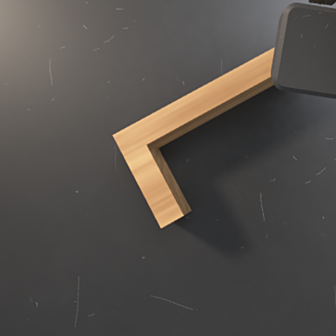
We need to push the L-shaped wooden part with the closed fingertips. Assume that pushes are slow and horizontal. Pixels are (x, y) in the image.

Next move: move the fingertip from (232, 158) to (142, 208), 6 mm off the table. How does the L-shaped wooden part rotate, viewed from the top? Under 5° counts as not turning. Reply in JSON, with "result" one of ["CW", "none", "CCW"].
{"result": "CW"}
